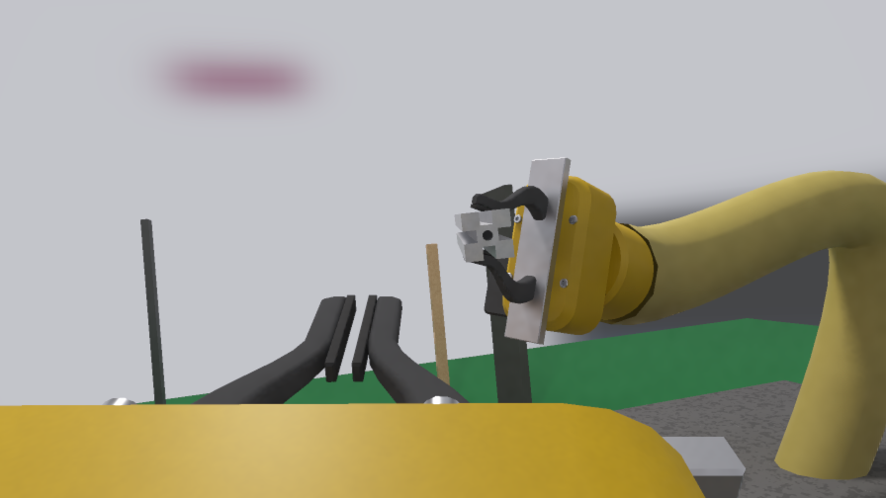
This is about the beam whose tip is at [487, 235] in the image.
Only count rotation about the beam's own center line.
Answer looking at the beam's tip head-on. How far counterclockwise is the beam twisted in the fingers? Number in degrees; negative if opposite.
16.0
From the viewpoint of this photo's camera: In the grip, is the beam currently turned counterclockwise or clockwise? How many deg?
16.0° counterclockwise
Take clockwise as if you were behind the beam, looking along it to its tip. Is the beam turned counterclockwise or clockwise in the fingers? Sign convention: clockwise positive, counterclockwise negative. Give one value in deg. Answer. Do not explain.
16.0
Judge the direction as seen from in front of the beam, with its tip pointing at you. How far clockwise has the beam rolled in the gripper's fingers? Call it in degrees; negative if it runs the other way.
-16.0
